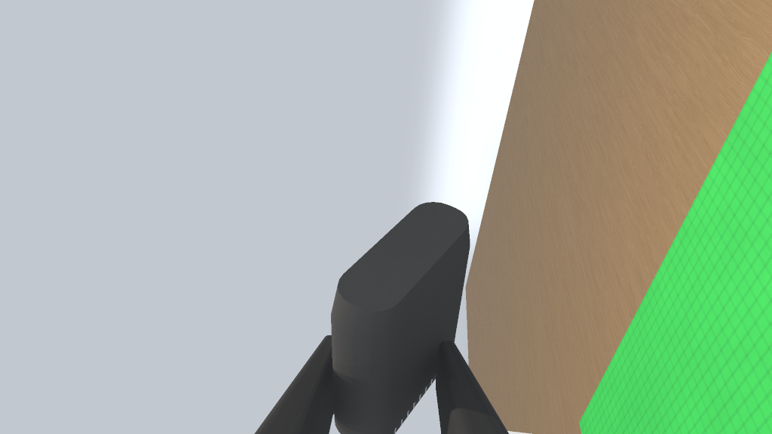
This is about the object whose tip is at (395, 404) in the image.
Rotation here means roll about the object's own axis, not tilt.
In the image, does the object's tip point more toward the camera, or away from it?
away
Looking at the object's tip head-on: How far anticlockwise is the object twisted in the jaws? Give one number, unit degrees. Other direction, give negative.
32
